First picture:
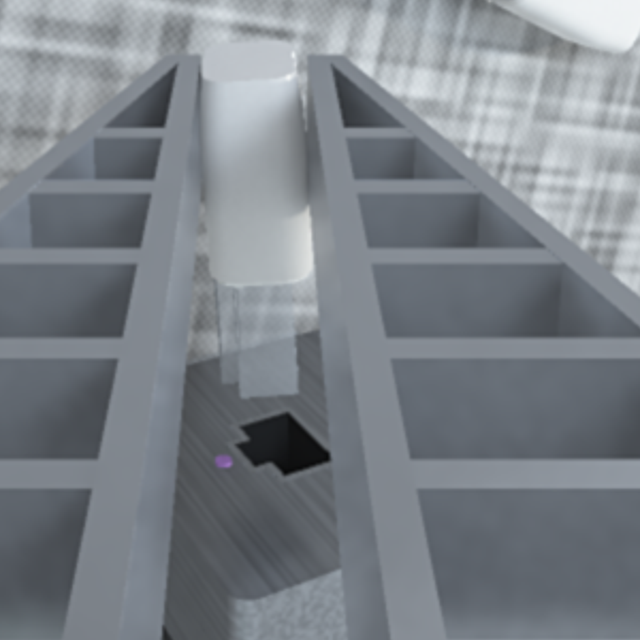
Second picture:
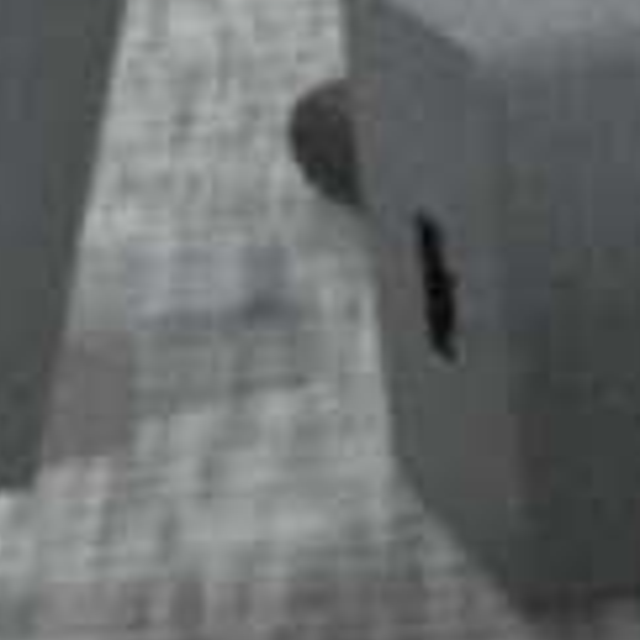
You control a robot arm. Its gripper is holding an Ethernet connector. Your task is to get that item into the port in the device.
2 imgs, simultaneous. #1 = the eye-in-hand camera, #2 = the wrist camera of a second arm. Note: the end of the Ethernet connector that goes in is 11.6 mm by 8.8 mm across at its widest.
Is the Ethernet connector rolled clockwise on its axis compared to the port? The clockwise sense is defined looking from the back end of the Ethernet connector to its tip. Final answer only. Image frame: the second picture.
yes
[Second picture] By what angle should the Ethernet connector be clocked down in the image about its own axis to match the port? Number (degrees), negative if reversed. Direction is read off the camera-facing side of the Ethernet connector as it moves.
-27
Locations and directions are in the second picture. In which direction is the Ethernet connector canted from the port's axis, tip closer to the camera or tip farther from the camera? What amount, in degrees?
3 degrees farther
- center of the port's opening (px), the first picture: (286, 442)
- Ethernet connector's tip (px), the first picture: (268, 370)
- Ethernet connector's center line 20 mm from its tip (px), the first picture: (258, 214)
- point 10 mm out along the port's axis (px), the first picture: (285, 369)
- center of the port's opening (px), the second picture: (435, 287)
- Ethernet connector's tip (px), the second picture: (304, 305)
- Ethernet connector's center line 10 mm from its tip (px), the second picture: (182, 330)
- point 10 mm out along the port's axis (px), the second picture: (315, 310)
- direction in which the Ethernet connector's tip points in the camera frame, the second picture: [0.95, -0.20, 0.23]
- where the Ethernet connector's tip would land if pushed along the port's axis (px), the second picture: (444, 277)
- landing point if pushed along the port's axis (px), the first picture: (270, 456)
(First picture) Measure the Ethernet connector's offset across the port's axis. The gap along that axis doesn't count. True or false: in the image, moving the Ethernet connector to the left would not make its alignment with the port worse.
False
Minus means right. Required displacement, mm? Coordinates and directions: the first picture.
-2 mm
